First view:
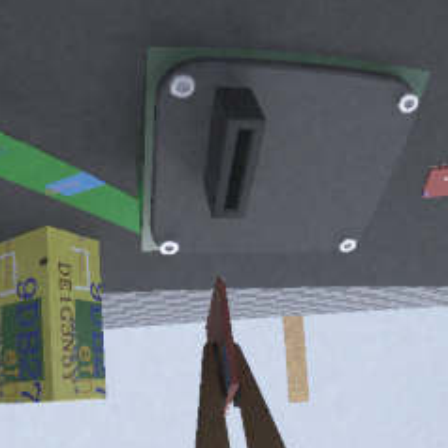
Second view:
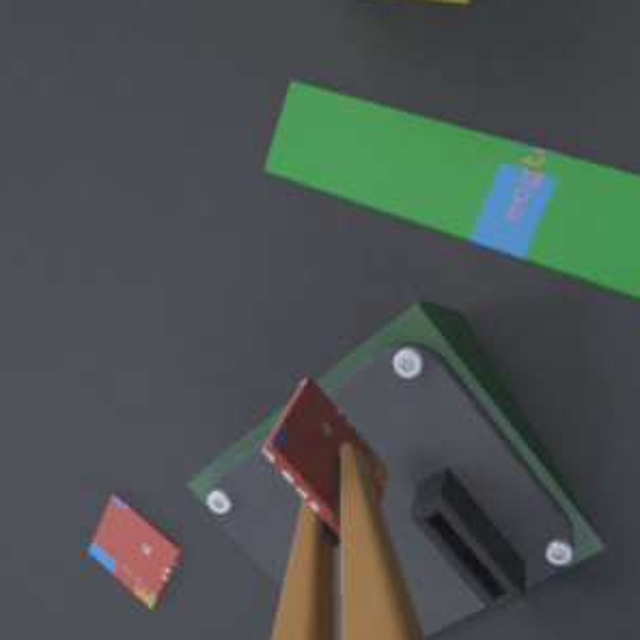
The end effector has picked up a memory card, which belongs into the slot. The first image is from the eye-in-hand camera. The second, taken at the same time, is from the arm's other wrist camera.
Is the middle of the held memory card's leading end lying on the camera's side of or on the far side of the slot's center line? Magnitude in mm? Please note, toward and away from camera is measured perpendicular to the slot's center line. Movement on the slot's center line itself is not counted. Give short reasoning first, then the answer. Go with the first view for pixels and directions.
The first view: leading end at (214, 303), slot at (237, 173)
The second view: leading end at (346, 426), slot at (467, 557)
Let g be the gap along the axis, d the offset away from the first view's camera, and s the offset to the right in the first view
s ≈ -13.8 mm
In the first view it looks 32.9 mm out along the axis: 0.67 g + 0.74 d + 0.06 s = 32.9
In the second view it looks -22.8 mm out along the axis: 0.55 g - 0.45 d + 0.7 s = -22.8
Solving: g = 7.7 mm, d = 38.6 mm
Answer: Far side, 38.6 mm
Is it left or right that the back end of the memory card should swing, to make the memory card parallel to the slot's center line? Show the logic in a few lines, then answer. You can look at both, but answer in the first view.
Leading end at (214, 303)
30 mm back along its center line: (225, 399)
If it were straight, that would be at (231, 398)
The difference has a component of 5.7 px left
At about 3.91 px/mm, that's 5.7 / 3.91 = 1.5 mm
Its back end leans asin(1.5 / 30) = 3° that way, so its leading end points right
Answer: Right
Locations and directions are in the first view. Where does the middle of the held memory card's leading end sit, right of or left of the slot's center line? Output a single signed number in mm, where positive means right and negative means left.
-13.8
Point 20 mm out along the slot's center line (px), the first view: (256, 234)
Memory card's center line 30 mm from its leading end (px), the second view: (318, 497)
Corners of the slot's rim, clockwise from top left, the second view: (427, 519), (438, 512), (507, 594), (495, 600)
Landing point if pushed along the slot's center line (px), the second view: (353, 410)
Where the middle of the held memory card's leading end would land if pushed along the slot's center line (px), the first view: (209, 281)
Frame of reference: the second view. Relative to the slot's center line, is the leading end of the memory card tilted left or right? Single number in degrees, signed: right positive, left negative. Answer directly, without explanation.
-2
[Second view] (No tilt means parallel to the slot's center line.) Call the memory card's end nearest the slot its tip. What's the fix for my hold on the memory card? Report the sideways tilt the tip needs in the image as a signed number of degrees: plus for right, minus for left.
2°
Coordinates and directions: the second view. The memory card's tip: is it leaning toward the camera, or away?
away
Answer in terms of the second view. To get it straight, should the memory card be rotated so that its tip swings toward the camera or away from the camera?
Toward the camera
